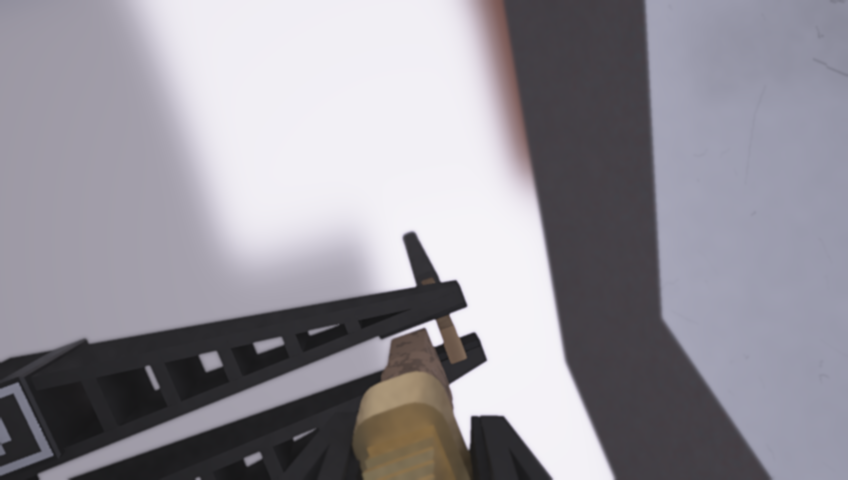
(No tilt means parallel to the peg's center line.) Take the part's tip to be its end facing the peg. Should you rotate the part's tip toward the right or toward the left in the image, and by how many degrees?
Toward the left, 5°
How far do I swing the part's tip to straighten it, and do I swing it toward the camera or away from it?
3°, away from the camera
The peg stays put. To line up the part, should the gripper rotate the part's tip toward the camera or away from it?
Rotate the tip 3° away from the camera.
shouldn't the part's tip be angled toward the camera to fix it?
no
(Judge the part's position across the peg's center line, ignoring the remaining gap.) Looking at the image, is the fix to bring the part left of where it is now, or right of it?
The fix is to bring it right.
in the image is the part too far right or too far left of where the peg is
too far left
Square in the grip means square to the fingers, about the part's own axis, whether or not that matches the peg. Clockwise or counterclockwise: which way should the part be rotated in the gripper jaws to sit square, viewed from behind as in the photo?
Clockwise
